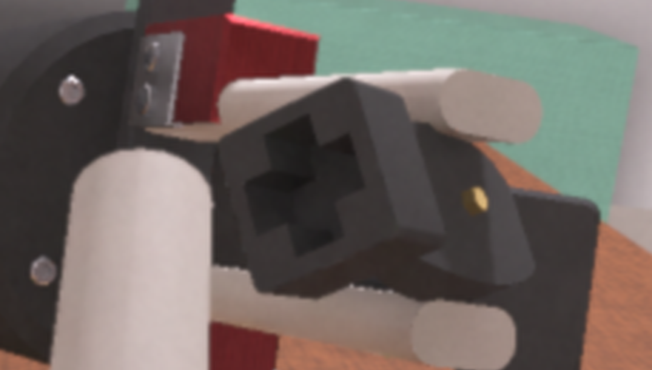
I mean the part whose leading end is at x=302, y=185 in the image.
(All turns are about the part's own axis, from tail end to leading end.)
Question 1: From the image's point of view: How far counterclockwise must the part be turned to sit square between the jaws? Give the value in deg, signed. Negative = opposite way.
-27
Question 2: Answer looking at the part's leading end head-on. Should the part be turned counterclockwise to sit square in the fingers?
No
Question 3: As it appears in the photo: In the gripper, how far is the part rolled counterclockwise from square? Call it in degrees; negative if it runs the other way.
27
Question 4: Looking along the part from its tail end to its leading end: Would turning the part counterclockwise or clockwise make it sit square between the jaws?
Counterclockwise
